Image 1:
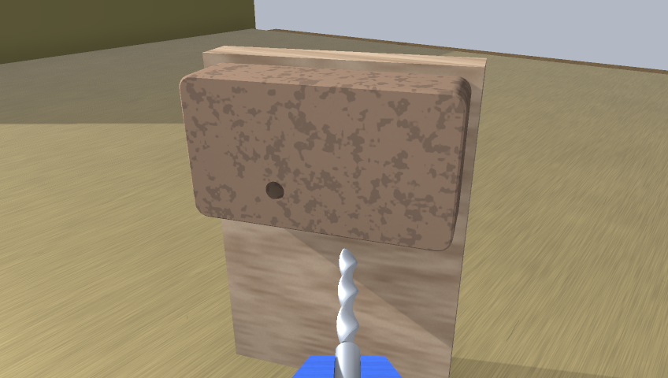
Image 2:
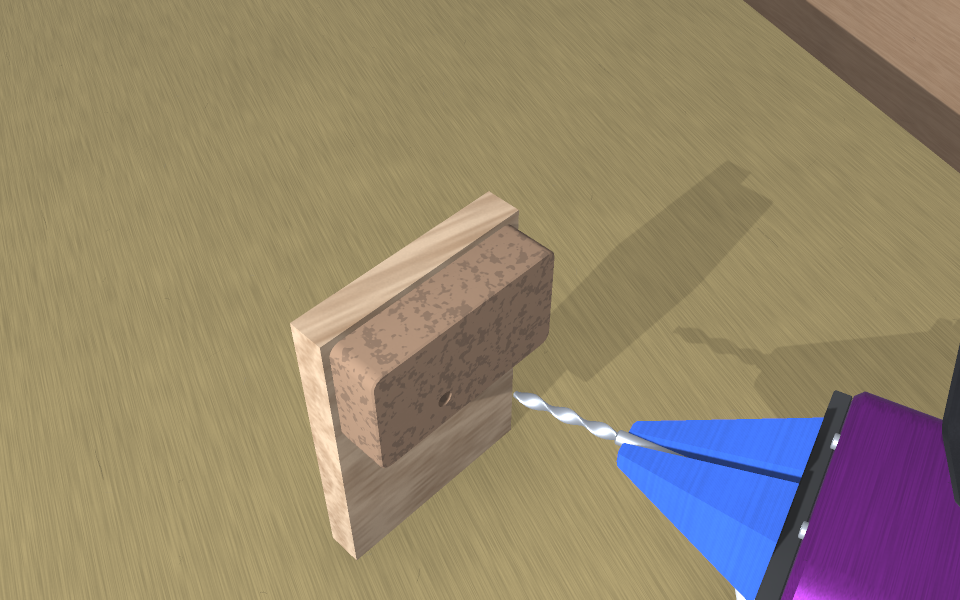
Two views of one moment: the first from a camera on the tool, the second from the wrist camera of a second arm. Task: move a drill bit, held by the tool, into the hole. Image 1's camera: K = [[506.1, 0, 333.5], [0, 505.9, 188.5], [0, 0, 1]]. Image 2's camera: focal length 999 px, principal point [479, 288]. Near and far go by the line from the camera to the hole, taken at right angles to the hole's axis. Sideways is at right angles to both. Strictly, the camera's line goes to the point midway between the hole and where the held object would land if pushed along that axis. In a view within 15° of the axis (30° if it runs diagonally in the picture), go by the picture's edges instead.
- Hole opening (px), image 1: [274, 190]
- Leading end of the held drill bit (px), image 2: [515, 394]

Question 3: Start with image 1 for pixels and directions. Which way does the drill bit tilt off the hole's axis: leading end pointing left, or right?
Left

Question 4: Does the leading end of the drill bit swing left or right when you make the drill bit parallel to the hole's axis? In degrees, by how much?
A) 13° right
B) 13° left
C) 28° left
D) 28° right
A
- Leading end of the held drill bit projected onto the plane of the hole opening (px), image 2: [497, 380]
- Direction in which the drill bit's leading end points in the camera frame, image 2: [-0.88, -0.34, 0.34]
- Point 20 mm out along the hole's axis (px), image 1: [242, 222]
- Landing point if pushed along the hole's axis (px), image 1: [356, 240]
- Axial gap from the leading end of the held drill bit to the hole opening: 8.2 mm
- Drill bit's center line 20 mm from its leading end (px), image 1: [348, 300]
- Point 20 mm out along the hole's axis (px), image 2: [490, 435]
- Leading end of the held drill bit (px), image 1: [348, 255]
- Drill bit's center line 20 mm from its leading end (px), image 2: [570, 417]
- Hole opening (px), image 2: [444, 399]

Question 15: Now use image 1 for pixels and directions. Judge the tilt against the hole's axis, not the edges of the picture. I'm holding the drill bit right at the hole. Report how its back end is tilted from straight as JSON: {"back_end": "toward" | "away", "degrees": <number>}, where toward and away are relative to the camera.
{"back_end": "toward", "degrees": 9}

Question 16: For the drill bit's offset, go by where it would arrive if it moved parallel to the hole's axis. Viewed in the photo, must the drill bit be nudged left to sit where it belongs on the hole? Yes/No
Yes

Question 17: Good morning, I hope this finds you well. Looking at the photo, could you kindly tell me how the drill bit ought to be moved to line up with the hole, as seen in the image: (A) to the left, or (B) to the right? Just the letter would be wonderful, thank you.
A

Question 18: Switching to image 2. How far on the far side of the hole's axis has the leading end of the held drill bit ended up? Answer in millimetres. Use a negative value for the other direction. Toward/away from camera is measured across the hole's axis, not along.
+22.5

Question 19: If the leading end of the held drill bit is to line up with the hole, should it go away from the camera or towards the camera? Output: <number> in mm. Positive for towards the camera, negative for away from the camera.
+22.5
